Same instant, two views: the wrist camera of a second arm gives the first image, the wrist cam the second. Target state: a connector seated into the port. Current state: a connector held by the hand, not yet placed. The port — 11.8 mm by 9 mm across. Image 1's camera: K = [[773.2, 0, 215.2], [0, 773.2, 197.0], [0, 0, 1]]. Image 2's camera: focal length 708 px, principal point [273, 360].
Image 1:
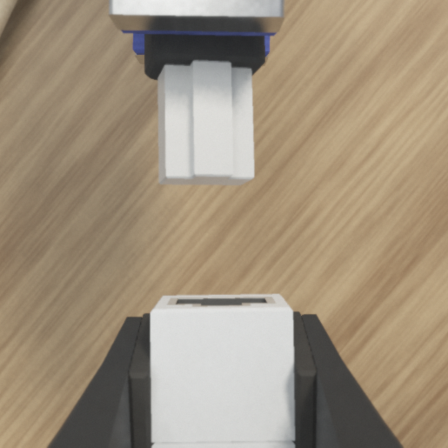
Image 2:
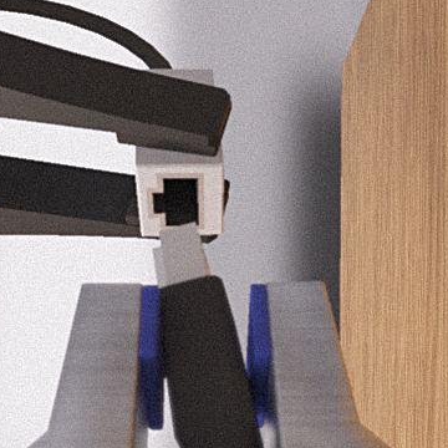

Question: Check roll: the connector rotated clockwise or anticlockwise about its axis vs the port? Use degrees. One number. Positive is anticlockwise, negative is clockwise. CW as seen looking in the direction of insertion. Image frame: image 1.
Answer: 12

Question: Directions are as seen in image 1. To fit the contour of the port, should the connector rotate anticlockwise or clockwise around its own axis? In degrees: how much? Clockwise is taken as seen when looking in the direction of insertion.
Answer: clockwise, 12 deg

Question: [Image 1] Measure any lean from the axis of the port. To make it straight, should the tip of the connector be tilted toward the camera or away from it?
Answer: The tip should be tilted 5° away from the camera.

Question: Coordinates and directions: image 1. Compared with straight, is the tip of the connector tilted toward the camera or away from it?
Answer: The tip is tilted 5° toward the camera.

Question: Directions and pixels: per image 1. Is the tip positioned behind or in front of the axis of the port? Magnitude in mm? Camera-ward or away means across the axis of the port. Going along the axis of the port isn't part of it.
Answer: behind, 0.2 mm

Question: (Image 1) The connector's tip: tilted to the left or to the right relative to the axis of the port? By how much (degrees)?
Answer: 0 deg
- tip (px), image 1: [205, 181]
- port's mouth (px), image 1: [221, 301]
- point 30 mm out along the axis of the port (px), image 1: [218, 75]
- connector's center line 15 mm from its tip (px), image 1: [203, 71]
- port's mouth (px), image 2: [181, 202]
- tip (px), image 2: [184, 249]
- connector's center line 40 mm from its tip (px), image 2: [219, 431]
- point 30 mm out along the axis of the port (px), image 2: [187, 314]
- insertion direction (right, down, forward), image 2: [-0.12, -0.77, 0.62]
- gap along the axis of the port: 15.8 mm
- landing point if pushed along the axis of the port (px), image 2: [181, 195]
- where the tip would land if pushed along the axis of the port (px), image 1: [207, 301]
